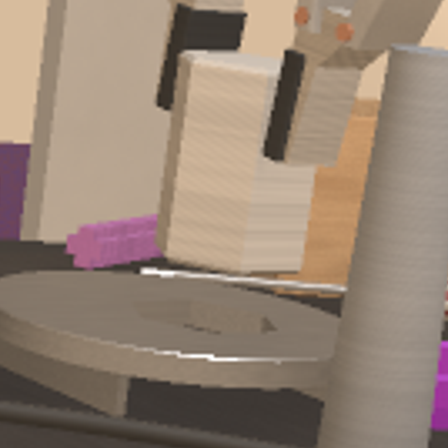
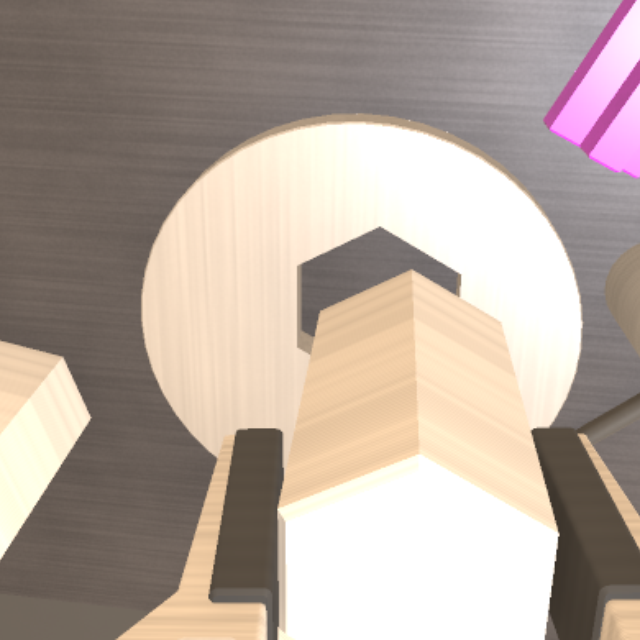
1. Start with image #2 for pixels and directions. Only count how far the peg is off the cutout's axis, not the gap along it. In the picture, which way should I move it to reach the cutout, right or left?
left
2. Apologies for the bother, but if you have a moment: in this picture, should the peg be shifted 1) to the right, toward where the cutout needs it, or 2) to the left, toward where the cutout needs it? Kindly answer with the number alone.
2
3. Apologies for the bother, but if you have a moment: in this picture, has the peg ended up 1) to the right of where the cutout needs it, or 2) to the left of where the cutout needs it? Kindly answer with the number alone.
1
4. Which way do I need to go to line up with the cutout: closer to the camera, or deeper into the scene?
Closer to the camera.
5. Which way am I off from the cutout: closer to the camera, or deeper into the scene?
Deeper into the scene.
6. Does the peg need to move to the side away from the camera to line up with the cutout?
No
